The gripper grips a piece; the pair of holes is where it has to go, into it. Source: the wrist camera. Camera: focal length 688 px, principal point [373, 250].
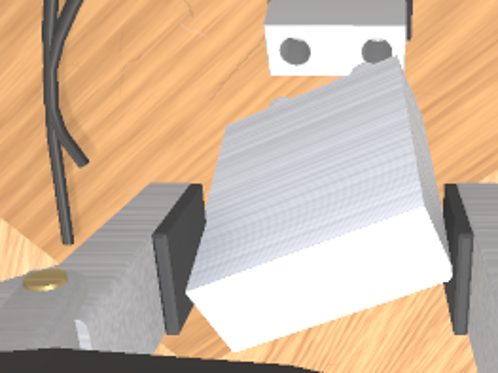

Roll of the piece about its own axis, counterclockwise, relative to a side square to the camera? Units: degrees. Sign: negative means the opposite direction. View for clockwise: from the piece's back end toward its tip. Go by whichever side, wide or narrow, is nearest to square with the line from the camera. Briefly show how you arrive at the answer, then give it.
Across its tip, its midline runs from [270, 116] to [381, 70]
Square to the camera, that would run from [263, 91] to [385, 95]
So it's rolled about 26° counterclockwise
=> 26
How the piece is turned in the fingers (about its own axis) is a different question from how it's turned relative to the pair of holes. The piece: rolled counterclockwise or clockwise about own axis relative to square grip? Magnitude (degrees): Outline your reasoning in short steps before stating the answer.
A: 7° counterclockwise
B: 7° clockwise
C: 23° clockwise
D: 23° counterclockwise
Across its tip, its midline runs from [270, 116] to [381, 70]
Square in the fingers, that would run from [263, 95] to [385, 92]
So it's rolled about 23° counterclockwise
=> D
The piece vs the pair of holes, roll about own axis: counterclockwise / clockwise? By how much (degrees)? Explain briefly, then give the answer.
Across its tip, its midline runs from [270, 116] to [381, 70]
Matched to the pair of holes, that would run from [263, 95] to [385, 92]
So it's rolled about 22° counterclockwise
=> 22° counterclockwise
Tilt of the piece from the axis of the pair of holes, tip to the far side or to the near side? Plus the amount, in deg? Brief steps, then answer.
If it were straight, the piece would be seen about 34° from end-on
It's seen about 26° from end-on
Its back end leans 34 - 26 = 8° to the near side, so its tip points to the far side
=> 8° to the far side
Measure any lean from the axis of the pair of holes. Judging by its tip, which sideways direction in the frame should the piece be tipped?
Right
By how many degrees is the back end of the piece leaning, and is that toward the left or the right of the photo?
3°, toward the right.
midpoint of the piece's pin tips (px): [324, 93]
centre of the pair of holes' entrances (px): [335, 52]
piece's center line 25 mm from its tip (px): [323, 150]
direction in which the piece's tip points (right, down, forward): [-0.05, -0.63, 0.78]
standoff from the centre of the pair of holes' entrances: 20.6 mm
